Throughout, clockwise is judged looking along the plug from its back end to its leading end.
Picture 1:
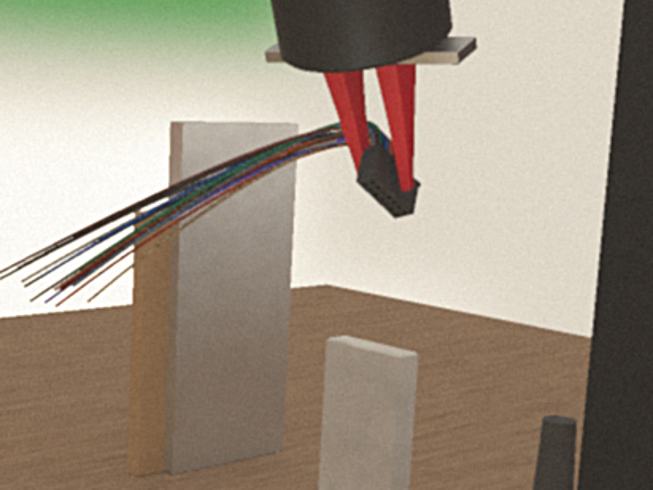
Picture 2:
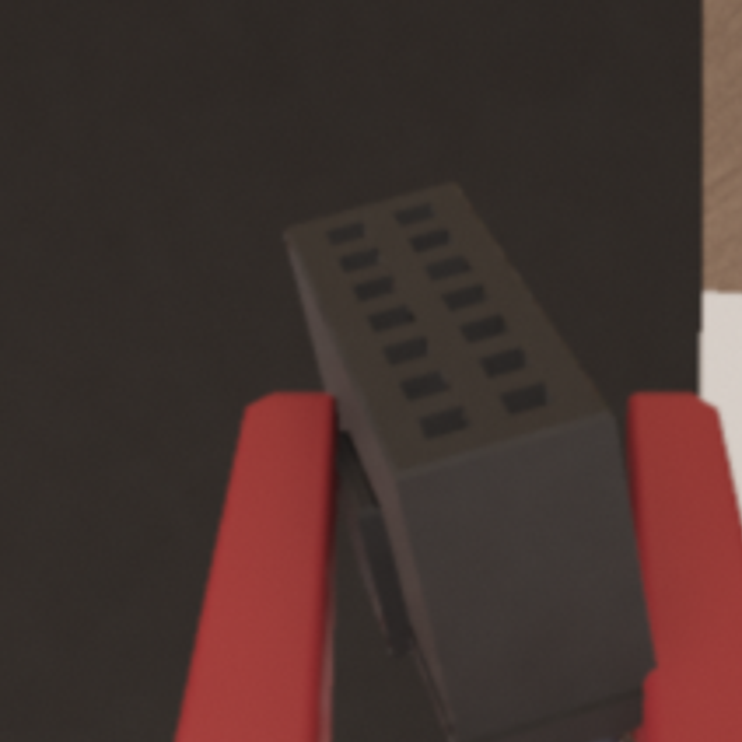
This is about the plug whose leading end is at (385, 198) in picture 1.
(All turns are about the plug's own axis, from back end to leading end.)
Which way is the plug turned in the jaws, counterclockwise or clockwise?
clockwise
